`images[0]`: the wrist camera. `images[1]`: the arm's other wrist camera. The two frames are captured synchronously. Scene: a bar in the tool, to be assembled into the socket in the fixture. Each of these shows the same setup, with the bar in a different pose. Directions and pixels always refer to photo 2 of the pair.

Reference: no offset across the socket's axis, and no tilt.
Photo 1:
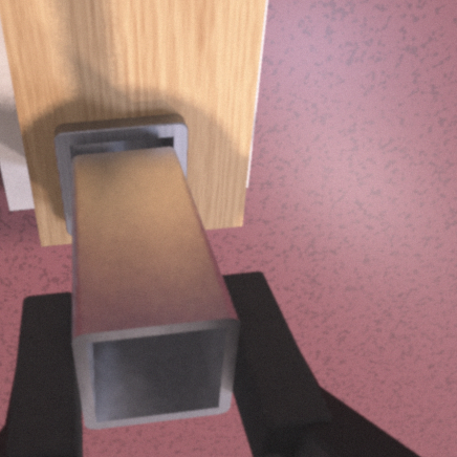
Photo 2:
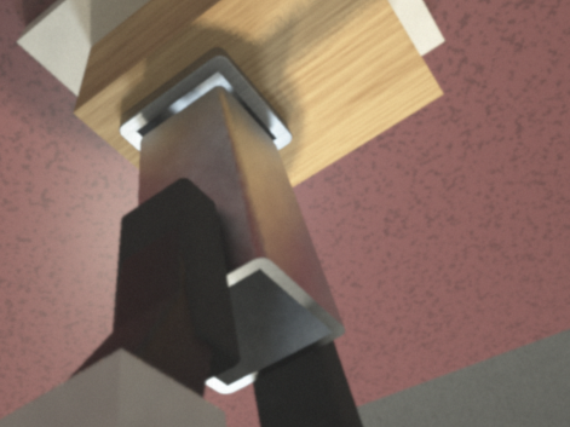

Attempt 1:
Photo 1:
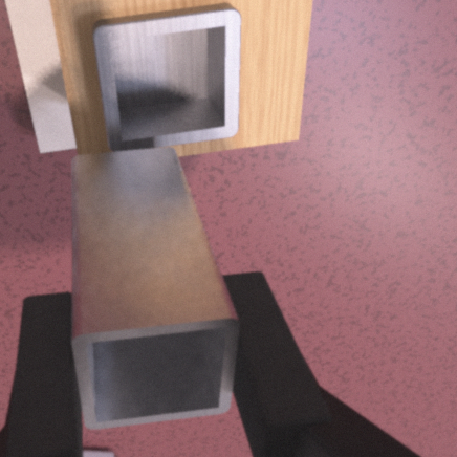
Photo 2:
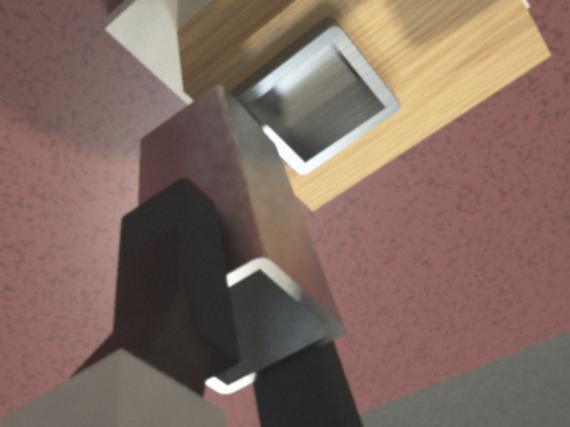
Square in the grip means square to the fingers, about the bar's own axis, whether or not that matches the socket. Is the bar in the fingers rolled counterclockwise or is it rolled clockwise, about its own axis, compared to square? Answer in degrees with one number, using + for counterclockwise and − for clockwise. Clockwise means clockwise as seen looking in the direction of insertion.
0

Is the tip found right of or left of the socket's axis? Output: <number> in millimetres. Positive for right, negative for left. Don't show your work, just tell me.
-34

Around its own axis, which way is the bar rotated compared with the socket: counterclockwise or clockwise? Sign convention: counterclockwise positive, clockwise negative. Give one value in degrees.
-3

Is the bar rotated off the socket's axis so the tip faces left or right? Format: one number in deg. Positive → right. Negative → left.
0
